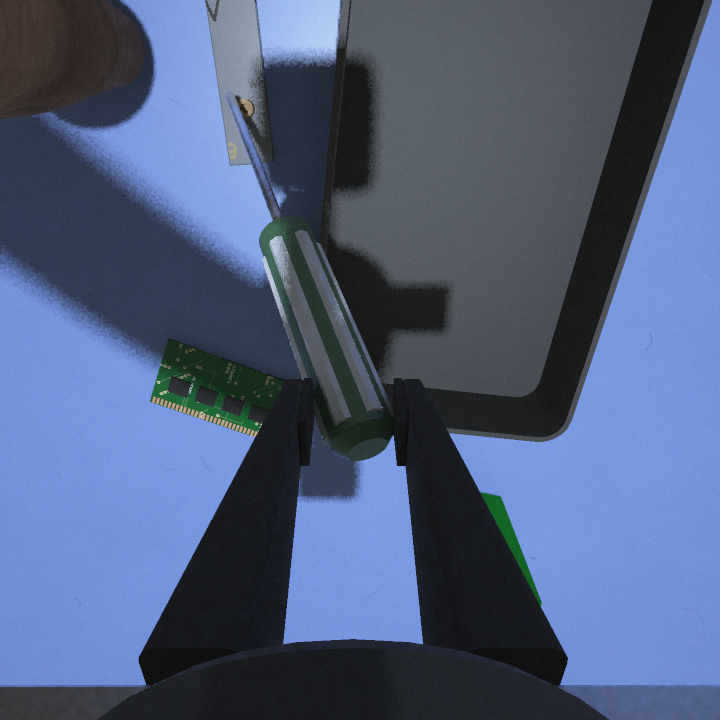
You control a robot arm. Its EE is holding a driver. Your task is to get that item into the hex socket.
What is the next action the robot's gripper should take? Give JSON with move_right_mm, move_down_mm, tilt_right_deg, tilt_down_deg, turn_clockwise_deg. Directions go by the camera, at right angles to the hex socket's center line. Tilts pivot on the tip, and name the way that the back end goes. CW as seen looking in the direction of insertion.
{"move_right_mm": 2.4, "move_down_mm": 4.5, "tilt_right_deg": -18, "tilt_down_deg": -28, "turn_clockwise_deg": -4}
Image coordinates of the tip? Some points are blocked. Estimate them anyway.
(229, 95)
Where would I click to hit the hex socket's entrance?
(244, 108)
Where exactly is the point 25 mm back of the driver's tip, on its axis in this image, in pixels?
(244, 132)
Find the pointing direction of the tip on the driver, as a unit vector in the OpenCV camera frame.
[-0.32, -0.78, 0.54]
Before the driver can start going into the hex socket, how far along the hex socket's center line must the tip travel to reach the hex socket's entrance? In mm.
Can't tell exactly when looking along the axis: roughly 0 to 19 mm. A side view would settle it.
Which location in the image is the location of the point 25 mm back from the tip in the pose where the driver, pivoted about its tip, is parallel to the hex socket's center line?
(214, 93)
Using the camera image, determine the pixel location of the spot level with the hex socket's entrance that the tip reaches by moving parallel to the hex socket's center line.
(237, 95)
